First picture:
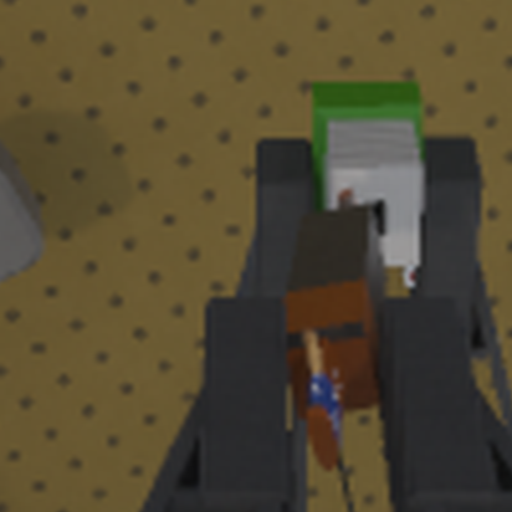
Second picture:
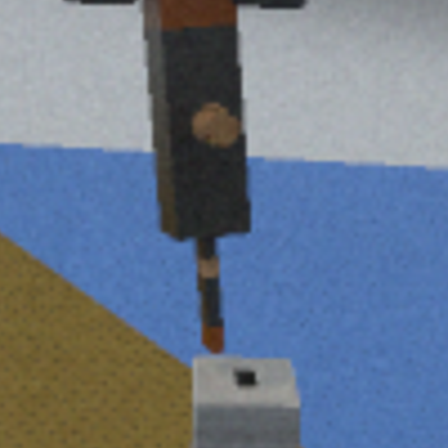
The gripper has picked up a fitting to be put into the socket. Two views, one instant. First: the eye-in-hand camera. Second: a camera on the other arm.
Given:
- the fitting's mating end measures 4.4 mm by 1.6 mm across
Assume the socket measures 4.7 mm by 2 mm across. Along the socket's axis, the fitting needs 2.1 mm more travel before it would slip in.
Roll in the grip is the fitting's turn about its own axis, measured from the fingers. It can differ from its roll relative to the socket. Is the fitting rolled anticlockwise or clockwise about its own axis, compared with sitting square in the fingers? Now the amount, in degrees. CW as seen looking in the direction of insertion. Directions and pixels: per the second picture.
Unclear from this view: probably between 1 degree clockwise and 37 degrees anticlockwise. A closer look or another angle would help.
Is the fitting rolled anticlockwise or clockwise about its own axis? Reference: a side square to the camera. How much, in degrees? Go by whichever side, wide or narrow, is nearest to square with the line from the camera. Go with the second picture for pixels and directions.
Hard to tell from this view: probably between 0 degrees and 53 degrees anticlockwise. A closer look or another angle would help.
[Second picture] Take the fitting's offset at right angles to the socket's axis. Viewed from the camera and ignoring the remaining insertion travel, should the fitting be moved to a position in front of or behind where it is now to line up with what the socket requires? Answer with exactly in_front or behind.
in_front
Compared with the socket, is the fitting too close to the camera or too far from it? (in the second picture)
Too far
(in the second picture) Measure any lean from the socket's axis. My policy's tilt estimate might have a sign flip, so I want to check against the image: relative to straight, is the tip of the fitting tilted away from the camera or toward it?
The tip is tilted toward the camera.
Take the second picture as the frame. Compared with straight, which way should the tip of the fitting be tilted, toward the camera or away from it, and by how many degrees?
Away from the camera, 7°
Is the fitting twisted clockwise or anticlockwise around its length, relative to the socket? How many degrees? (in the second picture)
Can't tell exactly from this view: probably between 15 degrees clockwise and 24 degrees anticlockwise. A closer look or another angle would help.
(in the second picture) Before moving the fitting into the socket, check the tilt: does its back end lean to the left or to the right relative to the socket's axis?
Left
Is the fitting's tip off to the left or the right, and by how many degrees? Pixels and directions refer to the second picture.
The right, 6°
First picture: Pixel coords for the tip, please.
(349, 204)
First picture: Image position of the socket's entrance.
(376, 219)
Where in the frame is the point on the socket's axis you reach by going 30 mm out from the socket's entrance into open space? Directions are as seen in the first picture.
(396, 353)
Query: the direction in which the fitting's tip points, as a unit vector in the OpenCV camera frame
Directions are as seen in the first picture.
[0.07, -0.32, 0.94]
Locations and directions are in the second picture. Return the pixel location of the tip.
(213, 349)
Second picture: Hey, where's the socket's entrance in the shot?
(245, 378)
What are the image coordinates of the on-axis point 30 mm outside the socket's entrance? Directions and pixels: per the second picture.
(256, 103)
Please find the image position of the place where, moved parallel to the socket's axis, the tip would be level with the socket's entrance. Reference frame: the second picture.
(213, 367)
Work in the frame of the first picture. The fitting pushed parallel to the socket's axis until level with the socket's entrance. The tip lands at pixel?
(348, 196)
